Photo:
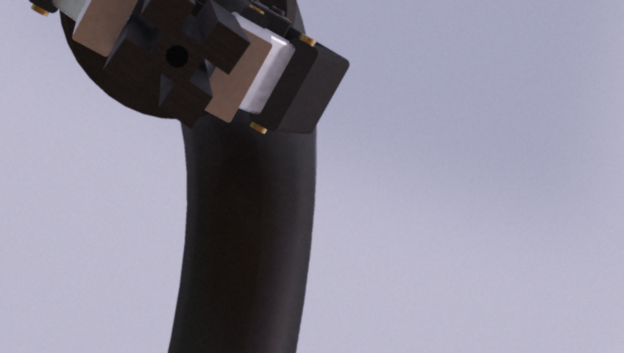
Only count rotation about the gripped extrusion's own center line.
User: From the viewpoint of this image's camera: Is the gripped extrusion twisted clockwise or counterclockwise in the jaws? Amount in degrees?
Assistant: clockwise, 6 deg
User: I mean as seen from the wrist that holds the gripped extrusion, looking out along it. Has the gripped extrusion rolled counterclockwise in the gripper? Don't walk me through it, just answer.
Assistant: yes
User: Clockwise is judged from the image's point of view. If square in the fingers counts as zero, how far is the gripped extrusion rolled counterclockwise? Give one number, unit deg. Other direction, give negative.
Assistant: -6
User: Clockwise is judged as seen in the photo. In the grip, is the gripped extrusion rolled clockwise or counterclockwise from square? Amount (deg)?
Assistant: clockwise, 6 deg
